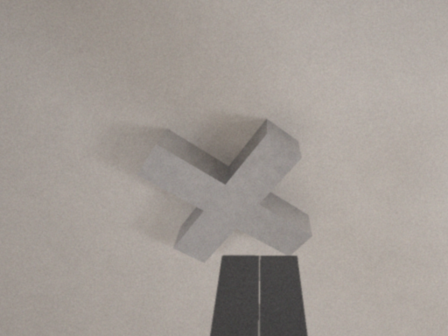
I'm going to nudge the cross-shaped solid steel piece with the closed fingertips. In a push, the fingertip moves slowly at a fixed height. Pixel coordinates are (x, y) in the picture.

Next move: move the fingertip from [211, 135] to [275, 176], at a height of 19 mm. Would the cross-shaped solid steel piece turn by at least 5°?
Yes.
